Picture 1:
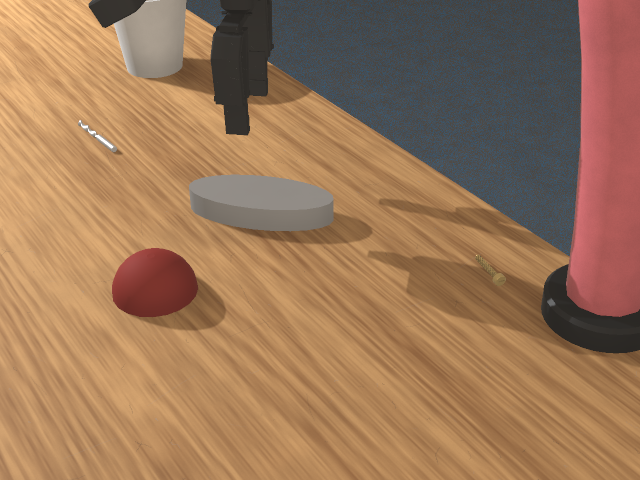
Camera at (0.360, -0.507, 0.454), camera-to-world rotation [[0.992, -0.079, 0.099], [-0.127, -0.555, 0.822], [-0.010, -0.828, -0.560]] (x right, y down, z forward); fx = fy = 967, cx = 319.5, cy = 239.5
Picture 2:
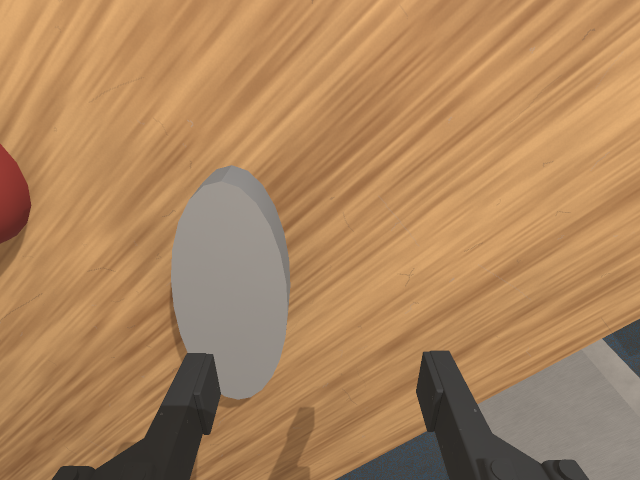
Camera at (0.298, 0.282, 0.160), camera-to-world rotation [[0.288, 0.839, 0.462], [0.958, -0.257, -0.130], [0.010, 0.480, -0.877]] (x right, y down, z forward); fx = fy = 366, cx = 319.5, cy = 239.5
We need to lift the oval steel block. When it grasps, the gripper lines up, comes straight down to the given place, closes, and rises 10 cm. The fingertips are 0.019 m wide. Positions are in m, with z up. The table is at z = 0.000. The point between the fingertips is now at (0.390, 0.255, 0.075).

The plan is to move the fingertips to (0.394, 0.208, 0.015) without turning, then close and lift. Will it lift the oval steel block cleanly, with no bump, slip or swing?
Yes

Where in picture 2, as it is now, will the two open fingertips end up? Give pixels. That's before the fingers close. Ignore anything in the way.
(162, 300) and (296, 298)

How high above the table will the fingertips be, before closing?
0.015 m

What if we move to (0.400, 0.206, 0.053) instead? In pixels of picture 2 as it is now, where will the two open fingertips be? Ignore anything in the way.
(130, 371) and (290, 369)

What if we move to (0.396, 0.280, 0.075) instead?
(296, 370) and (498, 367)

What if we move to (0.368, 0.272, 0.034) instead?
(260, 243) and (427, 242)

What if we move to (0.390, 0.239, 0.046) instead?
(199, 323) and (362, 321)

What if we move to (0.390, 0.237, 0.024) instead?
(208, 291) and (352, 290)

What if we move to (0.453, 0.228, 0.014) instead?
(245, 370) and (362, 369)

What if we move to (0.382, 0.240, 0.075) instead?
(165, 364) and (368, 362)
